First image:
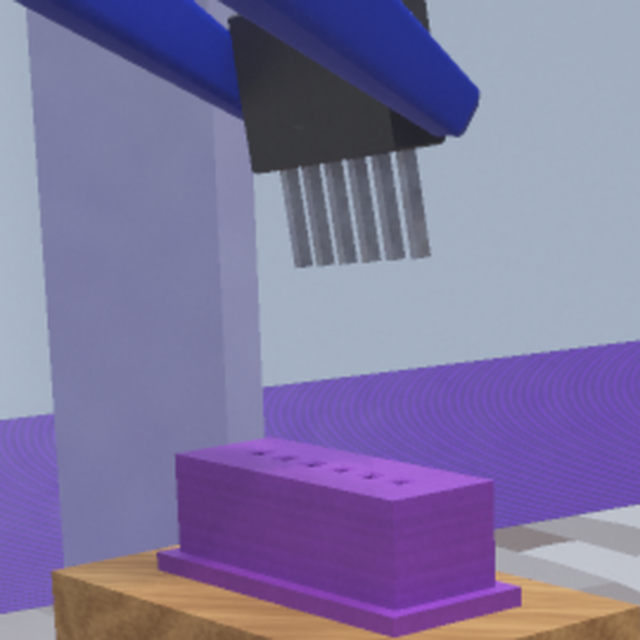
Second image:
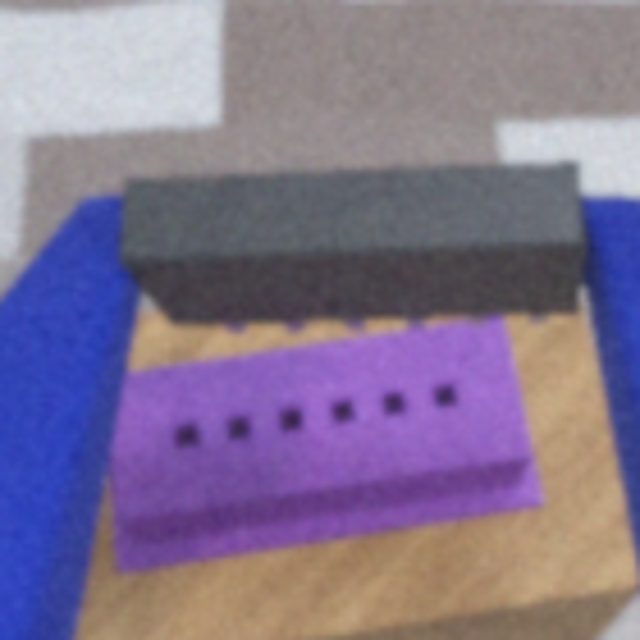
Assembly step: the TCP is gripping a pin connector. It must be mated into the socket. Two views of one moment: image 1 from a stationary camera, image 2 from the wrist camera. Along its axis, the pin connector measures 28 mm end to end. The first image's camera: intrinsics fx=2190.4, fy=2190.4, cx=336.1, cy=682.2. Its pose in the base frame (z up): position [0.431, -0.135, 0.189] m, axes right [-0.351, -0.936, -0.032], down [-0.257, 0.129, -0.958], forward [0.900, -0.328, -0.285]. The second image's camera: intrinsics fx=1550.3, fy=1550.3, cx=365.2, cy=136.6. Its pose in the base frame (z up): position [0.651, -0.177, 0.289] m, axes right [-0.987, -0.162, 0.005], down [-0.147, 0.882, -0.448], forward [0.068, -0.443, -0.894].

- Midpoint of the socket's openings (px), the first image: (327, 466)
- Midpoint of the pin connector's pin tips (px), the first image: (359, 262)
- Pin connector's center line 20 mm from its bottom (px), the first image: (331, 73)
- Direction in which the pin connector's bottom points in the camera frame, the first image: [0.16, 0.96, 0.23]
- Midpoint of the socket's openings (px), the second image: (316, 414)
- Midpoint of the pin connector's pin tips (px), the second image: (386, 320)
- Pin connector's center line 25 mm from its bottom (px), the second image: (353, 225)
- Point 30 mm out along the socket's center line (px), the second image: (308, 306)
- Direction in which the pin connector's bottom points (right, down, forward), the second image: [0.10, 0.37, 0.92]
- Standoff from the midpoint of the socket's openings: 23 mm
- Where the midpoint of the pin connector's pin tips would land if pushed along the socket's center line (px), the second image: (382, 402)
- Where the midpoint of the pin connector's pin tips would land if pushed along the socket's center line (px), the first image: (365, 473)

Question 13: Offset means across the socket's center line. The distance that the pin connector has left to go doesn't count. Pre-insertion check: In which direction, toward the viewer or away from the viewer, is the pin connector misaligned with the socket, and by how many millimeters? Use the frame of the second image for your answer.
Away from the viewer, 1 mm

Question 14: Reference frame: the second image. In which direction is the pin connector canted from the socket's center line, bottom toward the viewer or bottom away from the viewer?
Away

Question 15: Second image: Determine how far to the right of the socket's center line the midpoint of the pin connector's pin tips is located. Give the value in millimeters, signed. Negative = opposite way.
+6

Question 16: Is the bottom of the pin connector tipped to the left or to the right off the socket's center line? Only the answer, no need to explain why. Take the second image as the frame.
Right

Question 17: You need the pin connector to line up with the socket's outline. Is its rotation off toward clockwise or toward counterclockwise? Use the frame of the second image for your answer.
It's off toward clockwise.

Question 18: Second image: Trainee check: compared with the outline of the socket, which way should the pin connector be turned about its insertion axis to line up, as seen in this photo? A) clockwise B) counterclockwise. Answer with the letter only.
B

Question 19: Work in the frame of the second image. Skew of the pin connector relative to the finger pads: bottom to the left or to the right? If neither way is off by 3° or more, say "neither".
Right

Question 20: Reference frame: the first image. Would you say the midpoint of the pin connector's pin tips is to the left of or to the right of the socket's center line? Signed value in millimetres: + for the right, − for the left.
+4

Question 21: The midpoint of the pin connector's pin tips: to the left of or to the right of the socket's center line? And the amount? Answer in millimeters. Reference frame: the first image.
Right, 4 mm

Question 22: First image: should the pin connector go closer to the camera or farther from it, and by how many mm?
farther from the camera, 5 mm

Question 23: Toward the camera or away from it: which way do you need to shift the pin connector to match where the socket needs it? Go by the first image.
Away
